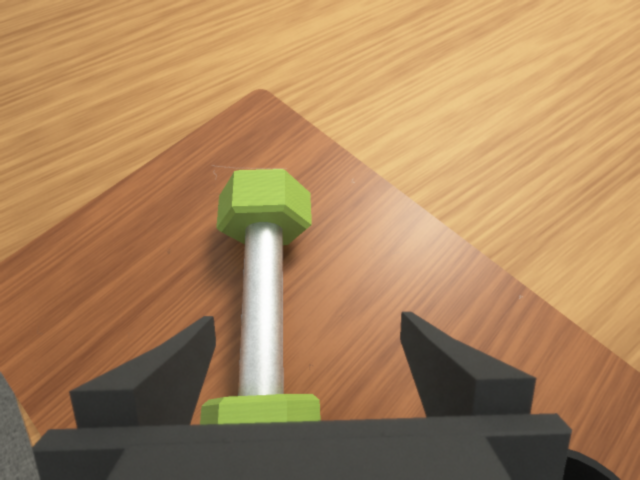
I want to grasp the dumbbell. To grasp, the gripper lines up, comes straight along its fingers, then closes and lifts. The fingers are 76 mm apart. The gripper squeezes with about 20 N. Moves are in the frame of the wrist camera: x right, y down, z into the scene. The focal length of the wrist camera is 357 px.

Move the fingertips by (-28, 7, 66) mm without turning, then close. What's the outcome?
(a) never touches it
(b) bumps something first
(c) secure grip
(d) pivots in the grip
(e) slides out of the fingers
c
